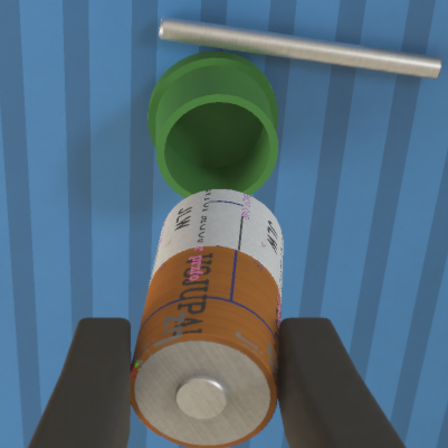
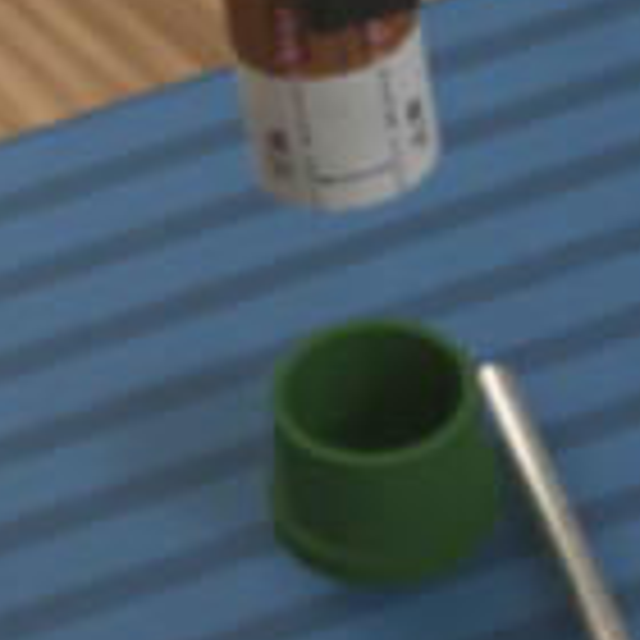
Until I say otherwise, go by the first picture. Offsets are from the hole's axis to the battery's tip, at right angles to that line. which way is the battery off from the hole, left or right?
left
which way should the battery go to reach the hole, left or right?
right
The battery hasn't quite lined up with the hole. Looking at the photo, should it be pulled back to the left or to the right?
It should be pulled back to the right.
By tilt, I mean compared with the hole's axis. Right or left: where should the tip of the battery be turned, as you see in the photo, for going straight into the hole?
left
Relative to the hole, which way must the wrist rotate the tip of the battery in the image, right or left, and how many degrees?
Left, 7.5 degrees
